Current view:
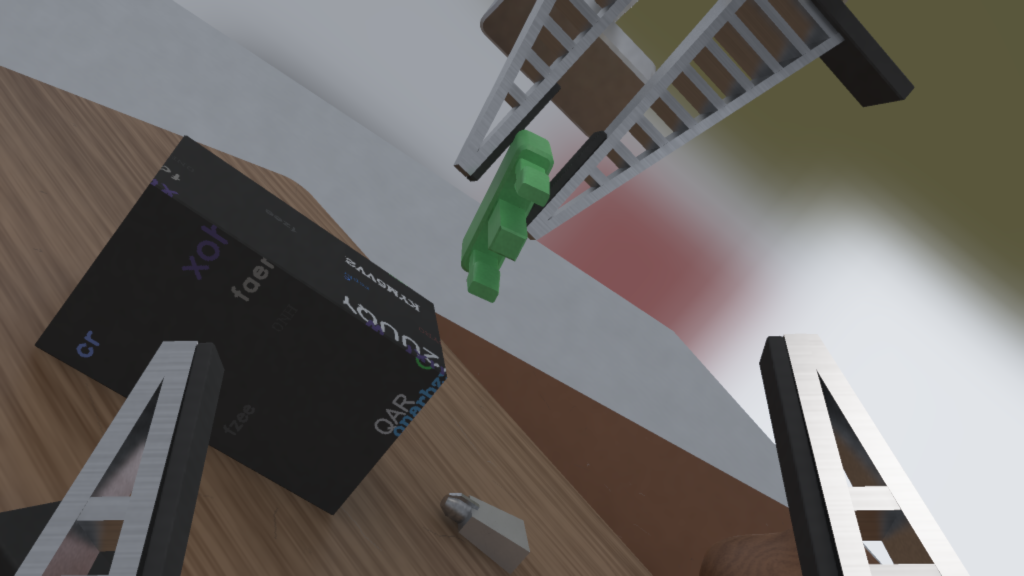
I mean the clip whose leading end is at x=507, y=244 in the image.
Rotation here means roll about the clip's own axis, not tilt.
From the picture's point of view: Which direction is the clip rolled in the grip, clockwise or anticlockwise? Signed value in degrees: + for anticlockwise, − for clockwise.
19
